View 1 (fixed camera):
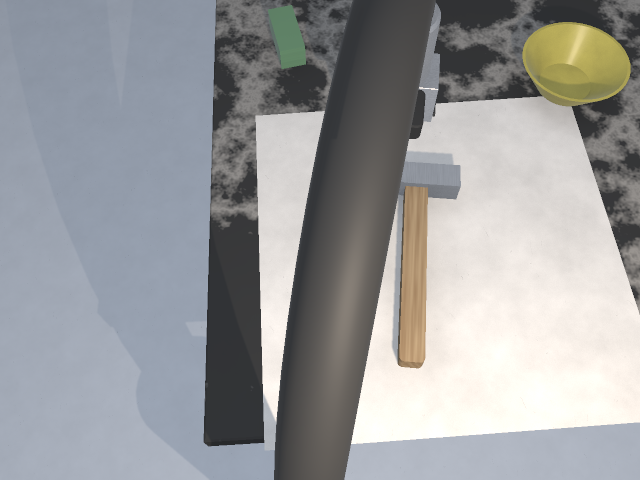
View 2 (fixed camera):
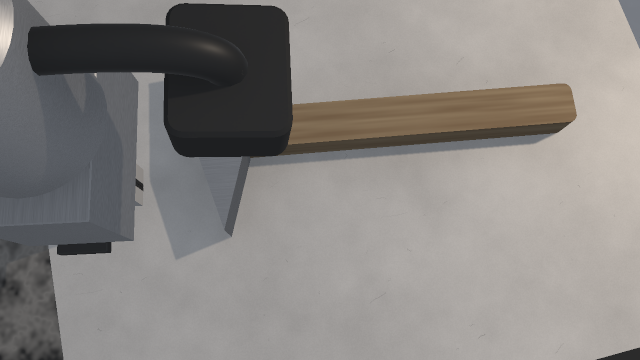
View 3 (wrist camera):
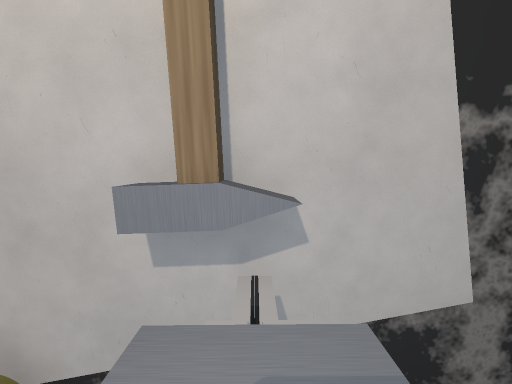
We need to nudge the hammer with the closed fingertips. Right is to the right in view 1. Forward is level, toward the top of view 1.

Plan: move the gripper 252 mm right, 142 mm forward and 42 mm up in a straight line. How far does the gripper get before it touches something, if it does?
All the way
